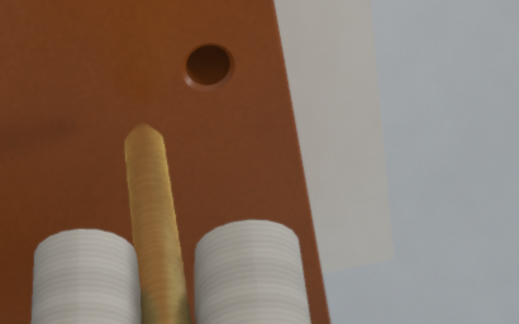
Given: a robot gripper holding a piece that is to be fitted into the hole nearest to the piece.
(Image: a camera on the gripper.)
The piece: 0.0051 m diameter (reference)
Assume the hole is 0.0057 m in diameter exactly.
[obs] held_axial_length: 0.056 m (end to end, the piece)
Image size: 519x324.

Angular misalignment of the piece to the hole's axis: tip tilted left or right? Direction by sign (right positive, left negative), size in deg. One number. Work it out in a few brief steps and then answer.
Tip at (142, 131)
30 mm back along its center line: (162, 292)
If it were straight, that would be at (145, 292)
The difference has a component of 16.3 px right
At about 9.56 px/mm, that's 16.3 / 9.56 = 1.7 mm
Its rear end leans asin(1.7 / 30) = 3° that way, so its tip points left
Final answer: -3
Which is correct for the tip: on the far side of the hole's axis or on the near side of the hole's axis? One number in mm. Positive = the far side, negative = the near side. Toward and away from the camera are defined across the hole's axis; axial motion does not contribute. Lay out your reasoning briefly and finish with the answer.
Tip at (142, 131), hole at (208, 68)
Gap along the axis ≈ 4.5 mm
Pushed straight in, it lands at (142, 112)
Its miss has a component of 37.9 px to the far side
Scale that way ≈ 6.71 px/mm
Offset = 37.9 / 6.71 = 5.6 mm
Final answer: 5.6
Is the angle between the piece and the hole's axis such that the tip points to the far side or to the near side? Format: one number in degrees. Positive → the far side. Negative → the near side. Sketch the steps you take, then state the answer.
If it were straight, the piece would be seen about 33° from end-on
It's seen about 34° from end-on
Its rear end leans 34 - 33 = 1° to the far side, so its tip points to the near side
Final answer: -1
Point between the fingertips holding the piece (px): (167, 284)
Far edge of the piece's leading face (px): (143, 138)
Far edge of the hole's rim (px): (209, 87)
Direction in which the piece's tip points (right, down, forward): [-0.05, -0.70, 0.71]
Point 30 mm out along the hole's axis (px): (228, 215)
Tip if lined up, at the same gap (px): (210, 86)
